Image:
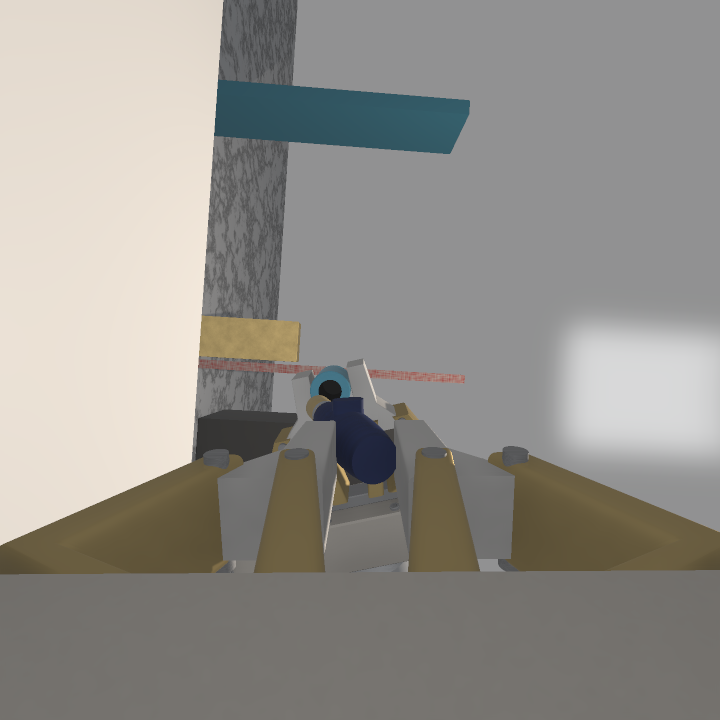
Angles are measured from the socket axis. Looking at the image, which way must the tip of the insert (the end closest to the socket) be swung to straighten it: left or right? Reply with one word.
right
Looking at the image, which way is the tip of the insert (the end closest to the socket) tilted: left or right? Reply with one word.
left
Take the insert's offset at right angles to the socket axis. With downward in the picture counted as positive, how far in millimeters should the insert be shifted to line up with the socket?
-3.1 mm
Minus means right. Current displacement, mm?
3.4 mm
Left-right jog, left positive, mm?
-3.4 mm
